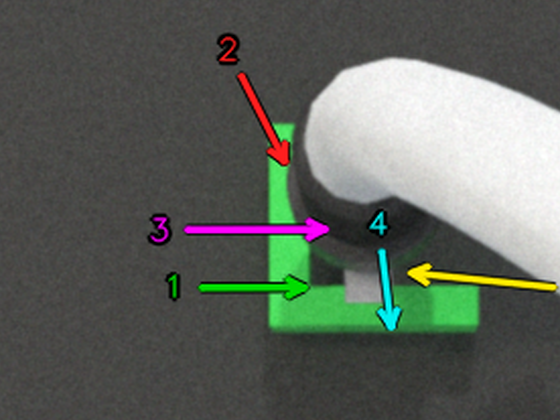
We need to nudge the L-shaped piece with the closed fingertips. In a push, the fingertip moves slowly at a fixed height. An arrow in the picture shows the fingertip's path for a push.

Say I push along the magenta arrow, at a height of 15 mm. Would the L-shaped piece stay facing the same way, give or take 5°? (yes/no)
no
